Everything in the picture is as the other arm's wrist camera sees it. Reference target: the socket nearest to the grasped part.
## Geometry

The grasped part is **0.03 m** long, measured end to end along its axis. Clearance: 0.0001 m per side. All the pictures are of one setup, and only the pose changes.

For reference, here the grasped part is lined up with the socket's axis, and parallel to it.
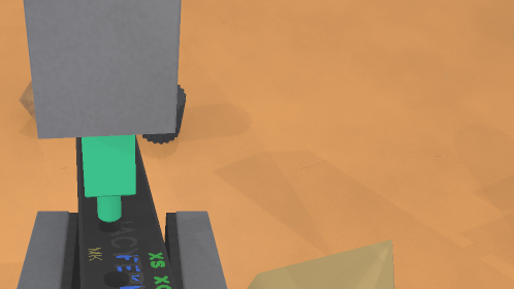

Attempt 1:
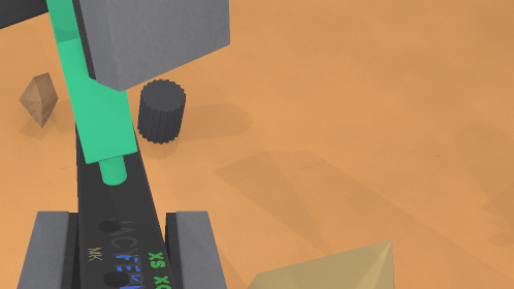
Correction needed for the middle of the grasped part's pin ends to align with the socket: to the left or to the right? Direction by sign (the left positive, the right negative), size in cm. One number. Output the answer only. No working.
0.00
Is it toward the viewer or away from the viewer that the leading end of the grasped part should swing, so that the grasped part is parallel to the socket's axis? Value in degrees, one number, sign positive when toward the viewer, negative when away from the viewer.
4
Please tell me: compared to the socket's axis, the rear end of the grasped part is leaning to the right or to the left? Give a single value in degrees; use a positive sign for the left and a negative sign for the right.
10
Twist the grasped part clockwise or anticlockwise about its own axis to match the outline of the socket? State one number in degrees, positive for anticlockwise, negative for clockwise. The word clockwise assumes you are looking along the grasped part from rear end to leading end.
-4
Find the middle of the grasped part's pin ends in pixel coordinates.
(103, 142)
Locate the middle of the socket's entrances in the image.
(105, 187)

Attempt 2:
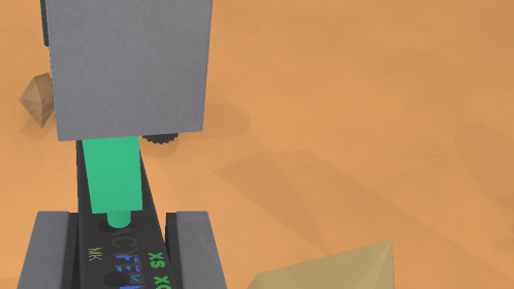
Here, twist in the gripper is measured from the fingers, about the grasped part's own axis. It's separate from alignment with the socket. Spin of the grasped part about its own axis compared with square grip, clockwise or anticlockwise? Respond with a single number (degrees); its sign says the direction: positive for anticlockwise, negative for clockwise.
-7
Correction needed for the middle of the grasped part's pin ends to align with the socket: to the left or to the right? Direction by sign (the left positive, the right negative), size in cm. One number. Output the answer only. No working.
0.28
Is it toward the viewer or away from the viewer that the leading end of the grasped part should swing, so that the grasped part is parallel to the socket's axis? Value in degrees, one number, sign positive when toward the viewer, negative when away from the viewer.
13
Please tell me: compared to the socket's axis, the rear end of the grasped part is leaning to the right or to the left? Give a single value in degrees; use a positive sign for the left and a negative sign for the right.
3
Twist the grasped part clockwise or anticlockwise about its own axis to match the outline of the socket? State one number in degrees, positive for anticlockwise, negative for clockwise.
3
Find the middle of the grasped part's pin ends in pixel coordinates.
(116, 168)
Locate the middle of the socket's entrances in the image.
(105, 187)

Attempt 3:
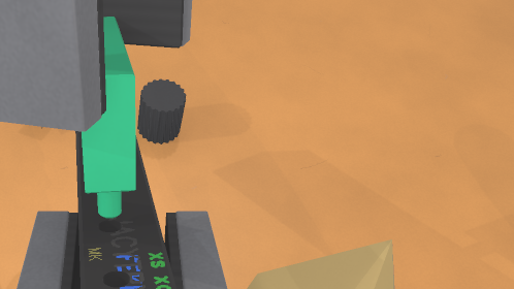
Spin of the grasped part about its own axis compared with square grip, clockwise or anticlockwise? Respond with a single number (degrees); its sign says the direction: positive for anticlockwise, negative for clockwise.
25
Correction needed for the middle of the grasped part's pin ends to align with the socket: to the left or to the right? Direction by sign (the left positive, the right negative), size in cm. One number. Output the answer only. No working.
0.01
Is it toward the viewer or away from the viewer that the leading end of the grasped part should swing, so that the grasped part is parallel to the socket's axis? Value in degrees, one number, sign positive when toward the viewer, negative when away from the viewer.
0
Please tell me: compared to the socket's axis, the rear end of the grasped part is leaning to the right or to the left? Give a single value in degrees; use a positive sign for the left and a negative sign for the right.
0
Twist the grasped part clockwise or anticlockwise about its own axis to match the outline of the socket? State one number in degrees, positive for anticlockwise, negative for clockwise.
0
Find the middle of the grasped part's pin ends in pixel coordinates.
(105, 176)
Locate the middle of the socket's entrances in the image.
(105, 187)

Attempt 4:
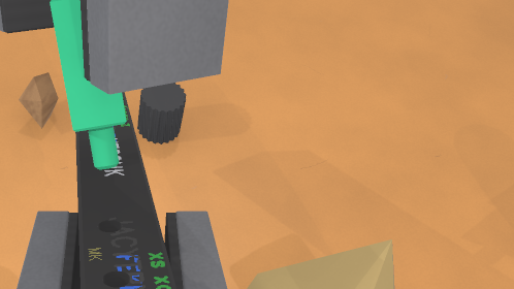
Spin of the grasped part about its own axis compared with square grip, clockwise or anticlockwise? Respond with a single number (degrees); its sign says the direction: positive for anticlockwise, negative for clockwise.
-25
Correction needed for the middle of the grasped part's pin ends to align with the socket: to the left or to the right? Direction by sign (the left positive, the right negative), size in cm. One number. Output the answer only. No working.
0.06
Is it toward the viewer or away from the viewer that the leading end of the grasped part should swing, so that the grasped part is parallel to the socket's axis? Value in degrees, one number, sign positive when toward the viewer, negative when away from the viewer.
-17
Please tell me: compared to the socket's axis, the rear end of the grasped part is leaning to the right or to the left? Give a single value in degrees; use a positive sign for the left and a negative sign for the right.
8
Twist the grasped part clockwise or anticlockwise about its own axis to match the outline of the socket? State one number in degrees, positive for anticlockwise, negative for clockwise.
1
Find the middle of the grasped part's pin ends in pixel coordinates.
(106, 156)
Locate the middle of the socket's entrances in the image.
(105, 187)
